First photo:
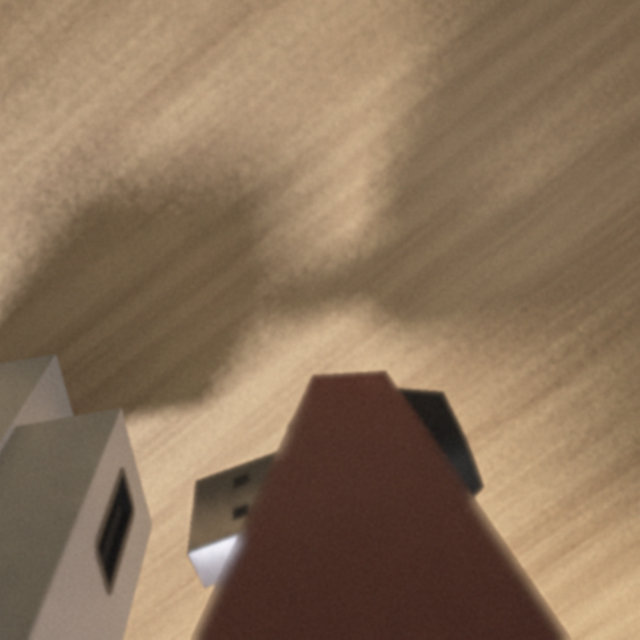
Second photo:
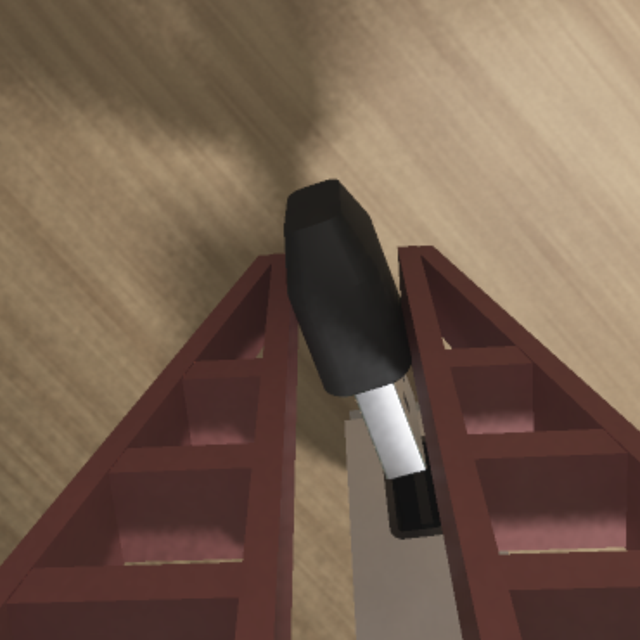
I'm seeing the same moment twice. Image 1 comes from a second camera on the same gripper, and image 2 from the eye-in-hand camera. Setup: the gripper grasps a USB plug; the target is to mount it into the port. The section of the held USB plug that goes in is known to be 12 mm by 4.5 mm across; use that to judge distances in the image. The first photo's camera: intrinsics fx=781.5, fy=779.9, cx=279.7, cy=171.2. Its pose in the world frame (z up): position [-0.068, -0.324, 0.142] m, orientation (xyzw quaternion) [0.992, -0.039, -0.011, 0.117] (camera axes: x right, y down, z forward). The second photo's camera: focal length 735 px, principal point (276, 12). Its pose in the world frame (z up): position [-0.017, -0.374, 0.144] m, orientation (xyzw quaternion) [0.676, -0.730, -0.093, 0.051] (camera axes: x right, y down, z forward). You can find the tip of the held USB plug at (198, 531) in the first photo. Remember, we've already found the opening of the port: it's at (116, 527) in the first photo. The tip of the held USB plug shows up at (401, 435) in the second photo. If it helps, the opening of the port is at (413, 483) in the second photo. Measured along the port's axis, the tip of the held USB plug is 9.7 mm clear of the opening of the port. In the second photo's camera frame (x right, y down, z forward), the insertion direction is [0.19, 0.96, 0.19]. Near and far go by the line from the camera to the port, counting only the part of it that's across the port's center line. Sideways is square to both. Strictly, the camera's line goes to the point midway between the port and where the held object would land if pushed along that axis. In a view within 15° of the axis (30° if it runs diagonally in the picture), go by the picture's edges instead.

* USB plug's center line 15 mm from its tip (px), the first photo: (331, 483)
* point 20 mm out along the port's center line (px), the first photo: (294, 498)
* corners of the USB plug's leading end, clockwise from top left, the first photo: (194, 479), (209, 512), (203, 590), (186, 553)
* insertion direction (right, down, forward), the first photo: [-0.98, 0.18, 0.06]
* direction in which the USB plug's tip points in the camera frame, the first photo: [-0.94, 0.35, 0.04]
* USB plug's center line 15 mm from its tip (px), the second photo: (357, 320)
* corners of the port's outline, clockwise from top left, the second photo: (387, 446), (426, 441), (442, 527), (398, 532)
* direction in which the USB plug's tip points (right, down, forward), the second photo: [0.35, 0.93, 0.12]
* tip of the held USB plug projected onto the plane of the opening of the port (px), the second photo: (414, 506)
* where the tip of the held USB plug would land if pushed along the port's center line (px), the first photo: (109, 545)
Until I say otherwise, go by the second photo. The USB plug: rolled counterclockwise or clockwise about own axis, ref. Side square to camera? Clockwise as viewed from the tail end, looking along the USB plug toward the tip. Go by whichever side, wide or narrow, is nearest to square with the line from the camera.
clockwise
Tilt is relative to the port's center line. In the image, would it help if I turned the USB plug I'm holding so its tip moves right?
No
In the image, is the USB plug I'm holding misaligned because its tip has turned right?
Yes
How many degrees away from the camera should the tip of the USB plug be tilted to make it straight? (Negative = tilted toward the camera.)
3°
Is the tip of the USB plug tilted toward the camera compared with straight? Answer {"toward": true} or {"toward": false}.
{"toward": true}
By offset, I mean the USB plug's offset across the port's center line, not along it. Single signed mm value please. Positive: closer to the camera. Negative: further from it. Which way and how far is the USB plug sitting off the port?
3
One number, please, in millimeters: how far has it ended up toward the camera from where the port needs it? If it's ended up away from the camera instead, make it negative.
+3 mm
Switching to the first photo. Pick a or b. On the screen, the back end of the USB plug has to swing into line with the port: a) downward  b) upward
a
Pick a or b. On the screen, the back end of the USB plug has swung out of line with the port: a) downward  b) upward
b
